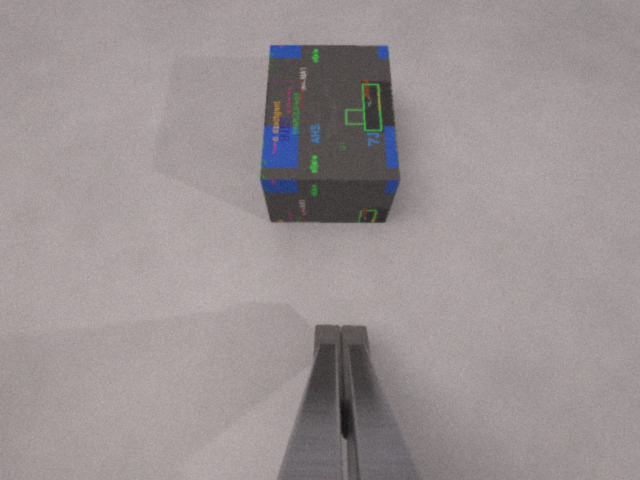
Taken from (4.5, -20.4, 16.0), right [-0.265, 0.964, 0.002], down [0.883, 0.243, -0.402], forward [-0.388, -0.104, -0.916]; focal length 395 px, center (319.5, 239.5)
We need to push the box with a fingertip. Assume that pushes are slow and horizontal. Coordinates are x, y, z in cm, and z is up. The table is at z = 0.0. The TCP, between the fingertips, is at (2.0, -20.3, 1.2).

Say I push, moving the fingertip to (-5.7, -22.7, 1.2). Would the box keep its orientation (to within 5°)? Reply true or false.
true

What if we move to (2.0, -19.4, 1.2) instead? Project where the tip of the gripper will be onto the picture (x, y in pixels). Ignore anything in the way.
(364, 350)

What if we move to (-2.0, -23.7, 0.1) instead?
(285, 236)
